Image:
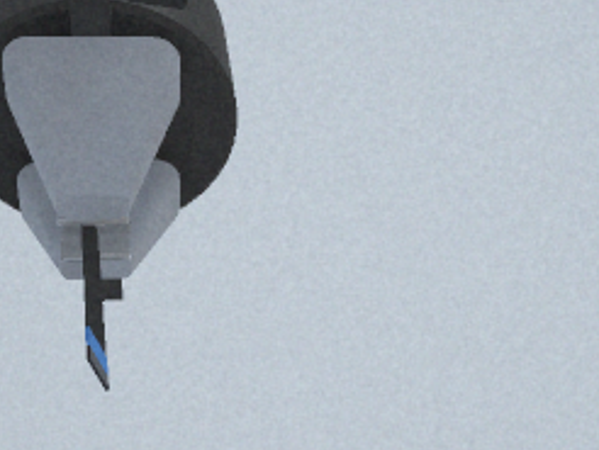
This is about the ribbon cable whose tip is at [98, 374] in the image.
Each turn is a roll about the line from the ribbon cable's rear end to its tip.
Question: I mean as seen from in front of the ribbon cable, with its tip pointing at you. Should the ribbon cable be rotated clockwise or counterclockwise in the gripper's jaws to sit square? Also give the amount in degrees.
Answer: 18.8° clockwise
